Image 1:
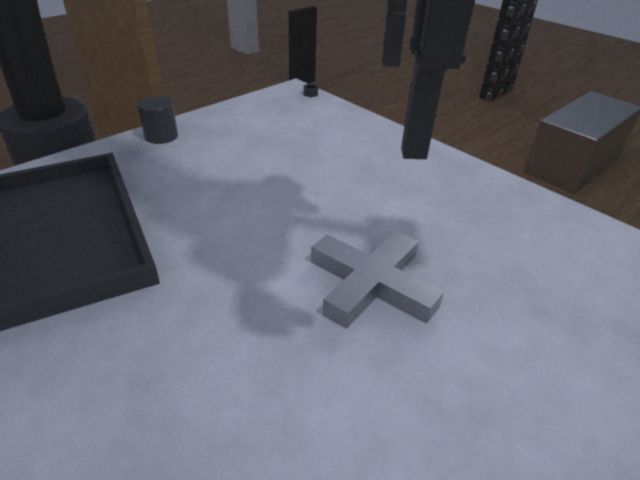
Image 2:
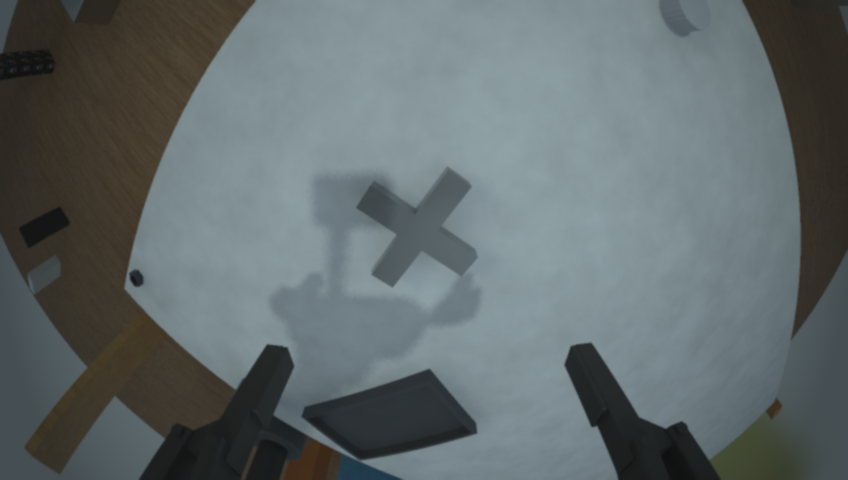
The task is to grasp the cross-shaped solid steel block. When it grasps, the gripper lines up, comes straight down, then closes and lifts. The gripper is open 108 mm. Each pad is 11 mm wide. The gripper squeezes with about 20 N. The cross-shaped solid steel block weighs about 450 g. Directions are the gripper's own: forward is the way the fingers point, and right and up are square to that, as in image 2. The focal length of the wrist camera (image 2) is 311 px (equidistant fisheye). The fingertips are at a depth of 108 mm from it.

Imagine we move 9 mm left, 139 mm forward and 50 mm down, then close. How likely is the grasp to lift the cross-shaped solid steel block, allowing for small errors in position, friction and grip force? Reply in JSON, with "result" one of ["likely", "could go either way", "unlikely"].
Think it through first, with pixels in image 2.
Open fingertips: (354, 284) and (482, 284)
Their height above the table: 7 mm
Way in: clear.
The fingers overlap it by 9 mm from their tips.
They only catch its edge, so the first finger pushes it aside.
Answer: {"result": "unlikely"}

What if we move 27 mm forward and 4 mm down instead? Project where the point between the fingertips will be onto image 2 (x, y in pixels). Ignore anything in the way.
(429, 327)

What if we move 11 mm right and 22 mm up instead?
(461, 316)
